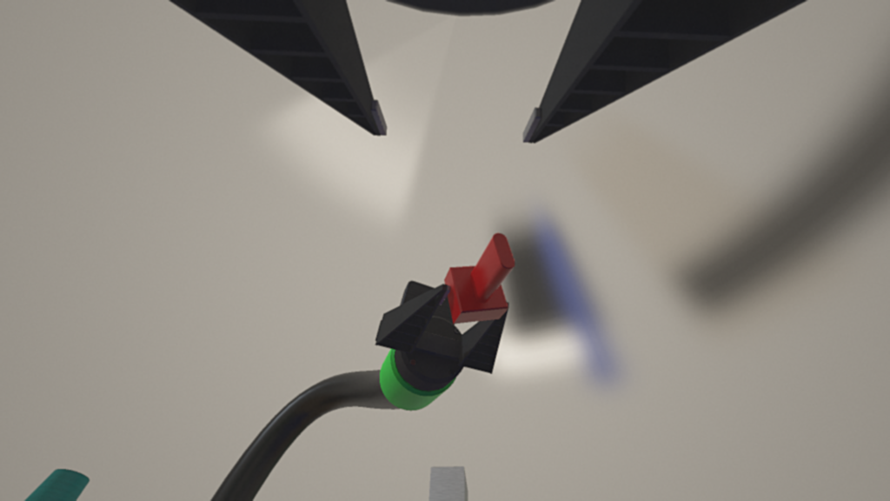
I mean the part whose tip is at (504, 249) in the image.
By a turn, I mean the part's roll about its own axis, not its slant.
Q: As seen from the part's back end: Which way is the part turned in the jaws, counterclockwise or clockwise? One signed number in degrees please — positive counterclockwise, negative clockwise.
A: -20

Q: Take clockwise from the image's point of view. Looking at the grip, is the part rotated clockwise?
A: No

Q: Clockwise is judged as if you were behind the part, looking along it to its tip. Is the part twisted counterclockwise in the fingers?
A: No

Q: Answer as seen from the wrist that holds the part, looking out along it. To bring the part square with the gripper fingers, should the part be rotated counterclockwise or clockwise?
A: Counterclockwise
